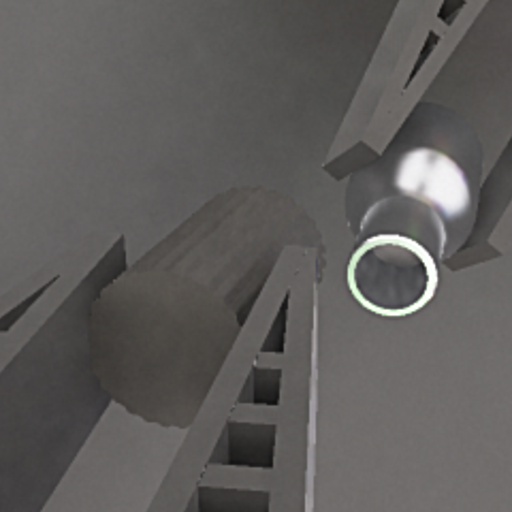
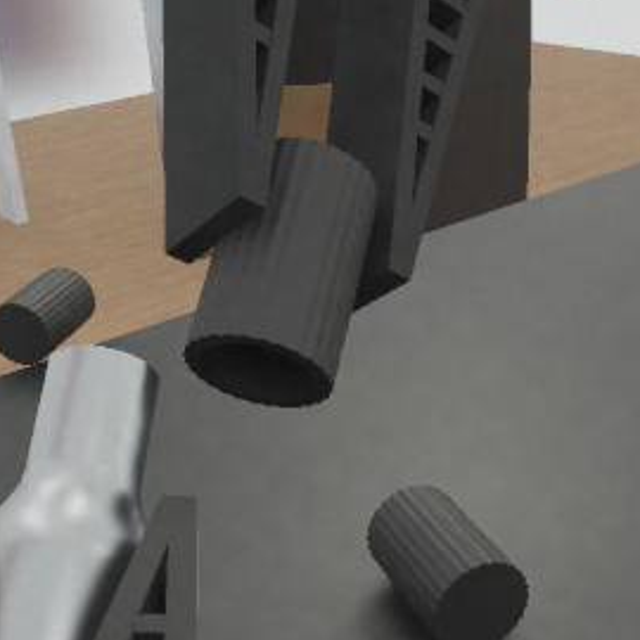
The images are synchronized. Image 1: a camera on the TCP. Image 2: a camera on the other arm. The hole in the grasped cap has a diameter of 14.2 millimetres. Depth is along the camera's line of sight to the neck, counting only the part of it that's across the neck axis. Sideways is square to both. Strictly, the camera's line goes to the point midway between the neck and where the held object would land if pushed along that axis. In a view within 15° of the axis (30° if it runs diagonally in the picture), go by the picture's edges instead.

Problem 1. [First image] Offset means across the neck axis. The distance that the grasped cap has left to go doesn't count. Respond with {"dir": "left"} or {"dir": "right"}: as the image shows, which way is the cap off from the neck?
{"dir": "left"}

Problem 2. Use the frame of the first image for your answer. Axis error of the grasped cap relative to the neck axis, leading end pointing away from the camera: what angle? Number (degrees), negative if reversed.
2

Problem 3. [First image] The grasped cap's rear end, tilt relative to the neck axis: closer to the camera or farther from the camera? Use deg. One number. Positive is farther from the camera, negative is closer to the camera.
-2
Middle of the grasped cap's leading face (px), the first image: [257, 252]
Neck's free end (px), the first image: [391, 277]
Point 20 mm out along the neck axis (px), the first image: [369, 357]
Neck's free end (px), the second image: [105, 370]
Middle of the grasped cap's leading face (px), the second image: [257, 373]
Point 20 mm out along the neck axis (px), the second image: [134, 220]
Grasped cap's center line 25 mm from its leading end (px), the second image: [304, 201]
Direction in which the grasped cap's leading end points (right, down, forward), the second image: [-0.20, 0.90, -0.39]
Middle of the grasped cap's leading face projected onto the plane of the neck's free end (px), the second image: [253, 406]
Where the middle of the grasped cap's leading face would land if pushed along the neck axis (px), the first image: [266, 237]
